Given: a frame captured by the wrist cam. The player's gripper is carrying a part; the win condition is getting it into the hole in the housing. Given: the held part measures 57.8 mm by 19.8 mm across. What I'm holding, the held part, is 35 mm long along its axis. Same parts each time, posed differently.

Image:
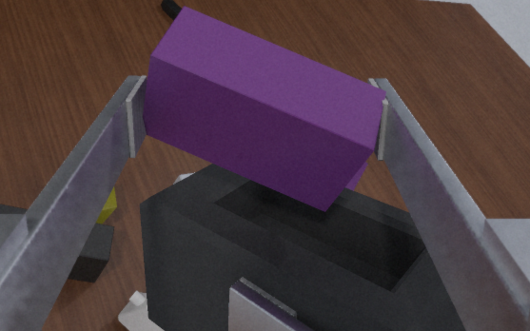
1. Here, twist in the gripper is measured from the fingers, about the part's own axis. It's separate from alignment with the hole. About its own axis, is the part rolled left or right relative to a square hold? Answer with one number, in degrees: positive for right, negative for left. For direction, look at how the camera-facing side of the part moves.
-18
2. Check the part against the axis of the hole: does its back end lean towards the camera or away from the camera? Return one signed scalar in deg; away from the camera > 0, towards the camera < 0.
-31
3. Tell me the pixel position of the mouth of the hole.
[315, 216]
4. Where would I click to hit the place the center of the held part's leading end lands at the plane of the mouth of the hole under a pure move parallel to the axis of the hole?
[244, 215]

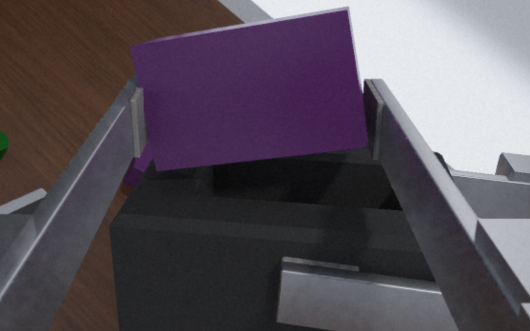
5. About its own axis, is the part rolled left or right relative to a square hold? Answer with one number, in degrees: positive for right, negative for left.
-11
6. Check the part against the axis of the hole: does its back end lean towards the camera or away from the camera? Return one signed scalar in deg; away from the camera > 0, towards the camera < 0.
11
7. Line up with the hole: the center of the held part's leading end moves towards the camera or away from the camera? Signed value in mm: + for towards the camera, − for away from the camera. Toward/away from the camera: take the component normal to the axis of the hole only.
-7.5
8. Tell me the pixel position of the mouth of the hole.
[308, 175]
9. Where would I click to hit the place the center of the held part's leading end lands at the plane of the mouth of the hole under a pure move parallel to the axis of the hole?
[264, 186]

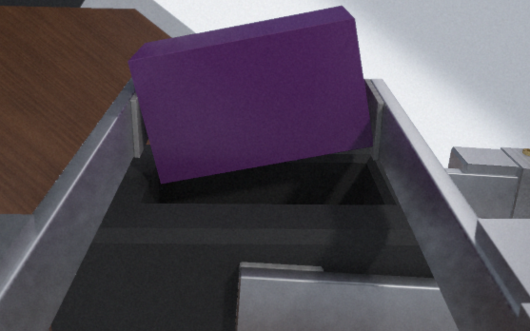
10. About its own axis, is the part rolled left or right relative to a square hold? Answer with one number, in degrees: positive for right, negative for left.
0
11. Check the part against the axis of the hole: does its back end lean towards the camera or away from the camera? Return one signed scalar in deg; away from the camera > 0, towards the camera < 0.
0
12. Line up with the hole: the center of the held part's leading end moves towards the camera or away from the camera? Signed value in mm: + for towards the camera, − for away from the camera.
3.3
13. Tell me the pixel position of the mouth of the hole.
[262, 176]
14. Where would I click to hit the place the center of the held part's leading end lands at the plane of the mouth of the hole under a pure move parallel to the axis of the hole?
[265, 170]

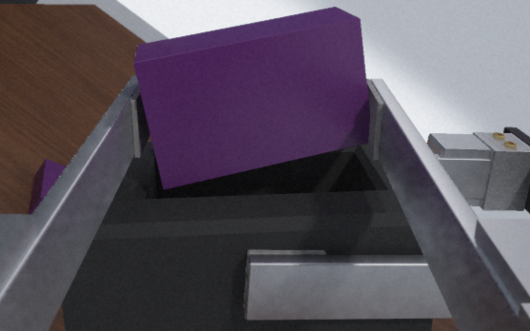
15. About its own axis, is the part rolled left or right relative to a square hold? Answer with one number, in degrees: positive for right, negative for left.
10
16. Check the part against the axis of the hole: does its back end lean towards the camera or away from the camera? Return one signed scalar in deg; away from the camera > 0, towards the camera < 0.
-1
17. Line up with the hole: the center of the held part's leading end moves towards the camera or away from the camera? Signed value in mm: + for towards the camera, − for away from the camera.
-3.2
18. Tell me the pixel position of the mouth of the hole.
[259, 168]
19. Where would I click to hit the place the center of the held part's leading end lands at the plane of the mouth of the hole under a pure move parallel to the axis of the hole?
[264, 173]

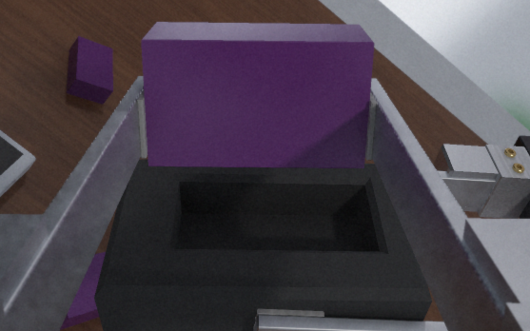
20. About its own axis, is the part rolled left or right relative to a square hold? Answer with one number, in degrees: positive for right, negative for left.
0
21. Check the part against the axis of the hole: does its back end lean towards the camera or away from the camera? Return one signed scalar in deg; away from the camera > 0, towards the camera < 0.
19
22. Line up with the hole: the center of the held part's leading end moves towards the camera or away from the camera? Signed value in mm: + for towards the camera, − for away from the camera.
-2.2
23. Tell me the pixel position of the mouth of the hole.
[274, 210]
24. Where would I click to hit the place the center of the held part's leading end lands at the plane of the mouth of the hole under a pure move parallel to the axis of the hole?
[253, 214]

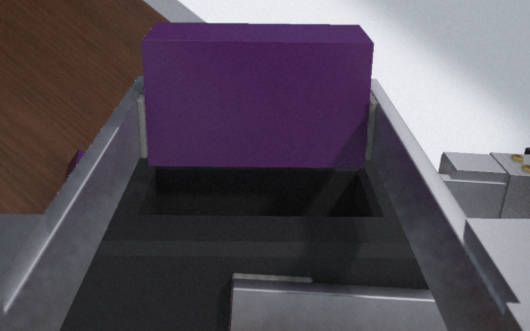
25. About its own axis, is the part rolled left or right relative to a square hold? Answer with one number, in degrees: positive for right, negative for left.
0
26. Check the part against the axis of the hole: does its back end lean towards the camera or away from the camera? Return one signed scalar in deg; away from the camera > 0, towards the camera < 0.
0
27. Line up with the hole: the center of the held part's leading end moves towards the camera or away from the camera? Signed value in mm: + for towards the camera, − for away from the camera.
0.0
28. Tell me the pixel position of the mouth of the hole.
[256, 186]
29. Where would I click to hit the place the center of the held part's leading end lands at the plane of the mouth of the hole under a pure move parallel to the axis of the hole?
[256, 186]

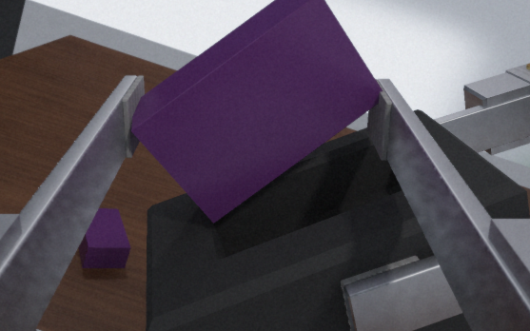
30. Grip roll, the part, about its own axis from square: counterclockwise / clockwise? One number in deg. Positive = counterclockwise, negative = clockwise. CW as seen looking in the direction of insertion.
14
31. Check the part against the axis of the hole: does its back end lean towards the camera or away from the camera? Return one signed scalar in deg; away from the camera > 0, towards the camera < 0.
-2
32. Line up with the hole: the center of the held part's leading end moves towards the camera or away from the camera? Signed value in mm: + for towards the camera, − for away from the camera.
6.9
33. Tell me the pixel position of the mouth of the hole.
[317, 185]
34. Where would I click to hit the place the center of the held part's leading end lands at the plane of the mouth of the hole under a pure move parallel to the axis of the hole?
[300, 176]
